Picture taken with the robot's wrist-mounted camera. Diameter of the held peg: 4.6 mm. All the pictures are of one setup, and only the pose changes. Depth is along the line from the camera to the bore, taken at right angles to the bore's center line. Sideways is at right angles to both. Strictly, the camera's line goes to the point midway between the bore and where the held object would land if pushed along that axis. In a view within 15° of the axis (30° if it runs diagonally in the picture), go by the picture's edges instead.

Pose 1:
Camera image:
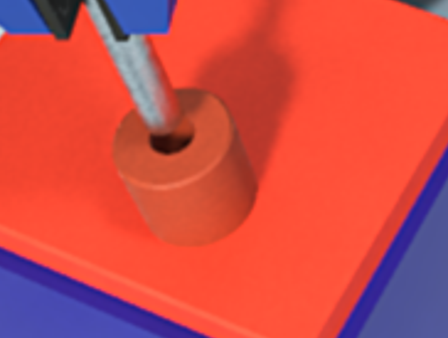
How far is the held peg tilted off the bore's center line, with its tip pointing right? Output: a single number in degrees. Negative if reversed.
0
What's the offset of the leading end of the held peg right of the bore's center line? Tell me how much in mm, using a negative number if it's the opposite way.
0
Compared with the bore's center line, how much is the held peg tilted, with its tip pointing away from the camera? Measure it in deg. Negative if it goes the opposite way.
0
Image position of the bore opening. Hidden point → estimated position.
(172, 135)

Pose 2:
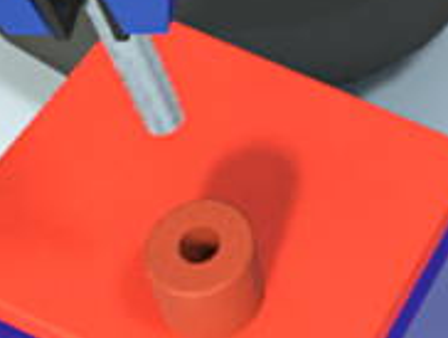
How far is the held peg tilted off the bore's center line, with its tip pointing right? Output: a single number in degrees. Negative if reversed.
5
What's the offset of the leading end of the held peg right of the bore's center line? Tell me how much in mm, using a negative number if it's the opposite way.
0
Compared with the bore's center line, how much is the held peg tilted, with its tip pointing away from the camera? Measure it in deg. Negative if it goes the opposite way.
-2
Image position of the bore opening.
(199, 245)

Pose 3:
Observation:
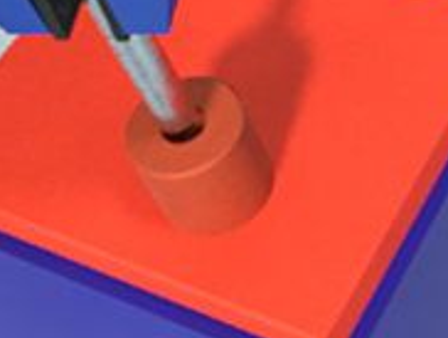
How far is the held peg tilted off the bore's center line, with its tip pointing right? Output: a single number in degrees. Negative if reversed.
0
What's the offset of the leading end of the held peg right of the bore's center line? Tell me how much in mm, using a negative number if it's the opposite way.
0
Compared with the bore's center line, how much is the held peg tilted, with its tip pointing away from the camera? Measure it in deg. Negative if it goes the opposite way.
0
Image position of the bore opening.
(183, 124)
